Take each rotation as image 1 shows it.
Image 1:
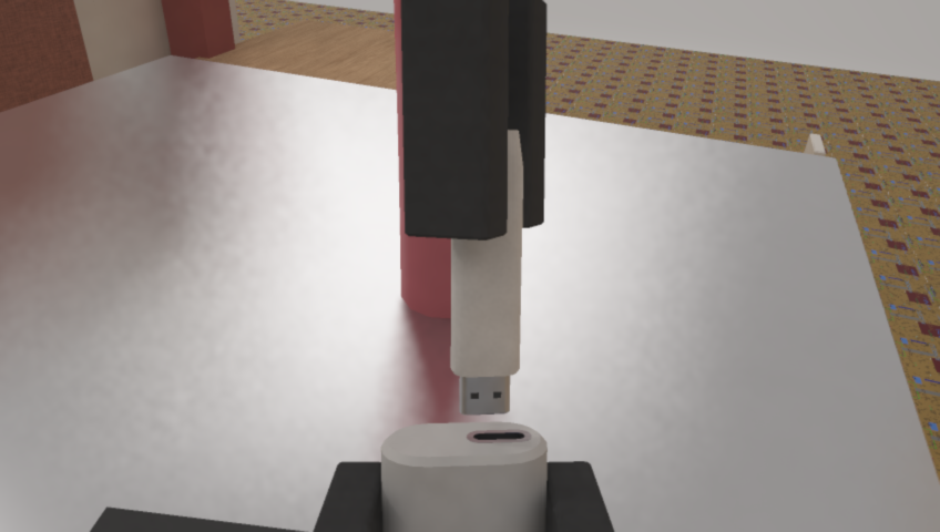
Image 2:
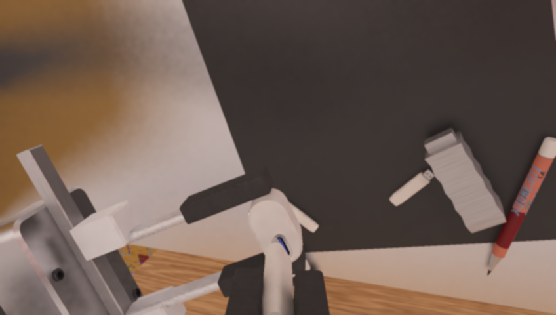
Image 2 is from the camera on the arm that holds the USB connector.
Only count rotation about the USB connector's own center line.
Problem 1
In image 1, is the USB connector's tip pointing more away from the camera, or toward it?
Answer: Away
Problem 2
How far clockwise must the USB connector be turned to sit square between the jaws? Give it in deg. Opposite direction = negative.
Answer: 32
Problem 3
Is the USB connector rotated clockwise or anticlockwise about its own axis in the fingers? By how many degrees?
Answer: Anticlockwise, 32°
